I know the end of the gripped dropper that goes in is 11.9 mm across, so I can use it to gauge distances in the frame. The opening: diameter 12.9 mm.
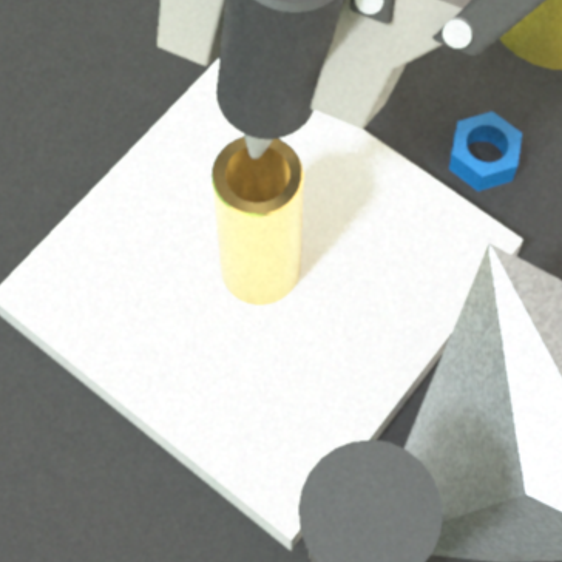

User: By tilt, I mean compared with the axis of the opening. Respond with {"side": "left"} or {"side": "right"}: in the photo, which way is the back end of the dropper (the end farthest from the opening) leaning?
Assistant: {"side": "right"}
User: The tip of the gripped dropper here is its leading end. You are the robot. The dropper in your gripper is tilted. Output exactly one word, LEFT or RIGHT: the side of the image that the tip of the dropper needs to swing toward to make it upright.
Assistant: RIGHT
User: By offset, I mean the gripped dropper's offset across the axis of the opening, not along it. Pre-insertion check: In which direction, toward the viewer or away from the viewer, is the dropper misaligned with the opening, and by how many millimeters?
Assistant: Away from the viewer, 1.4 mm
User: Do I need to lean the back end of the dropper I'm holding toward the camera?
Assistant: No.
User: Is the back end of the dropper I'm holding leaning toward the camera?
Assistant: Yes.
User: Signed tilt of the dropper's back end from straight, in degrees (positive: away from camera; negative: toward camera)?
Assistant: -3°
